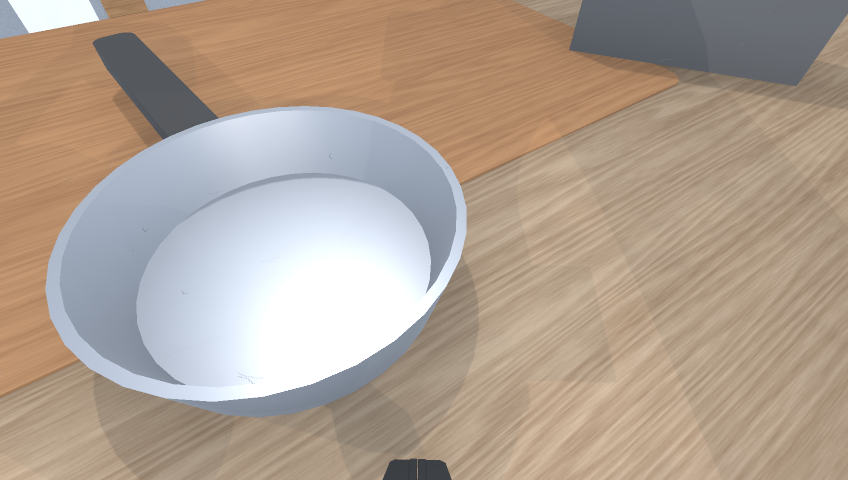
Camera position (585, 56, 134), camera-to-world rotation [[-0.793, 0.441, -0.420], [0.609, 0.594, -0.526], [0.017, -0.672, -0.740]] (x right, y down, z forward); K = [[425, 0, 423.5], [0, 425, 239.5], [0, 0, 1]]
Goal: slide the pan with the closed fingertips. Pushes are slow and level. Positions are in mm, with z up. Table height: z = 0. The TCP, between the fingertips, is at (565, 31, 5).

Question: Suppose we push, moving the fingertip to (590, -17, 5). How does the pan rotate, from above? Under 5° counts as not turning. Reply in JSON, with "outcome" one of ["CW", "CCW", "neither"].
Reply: {"outcome": "CW"}
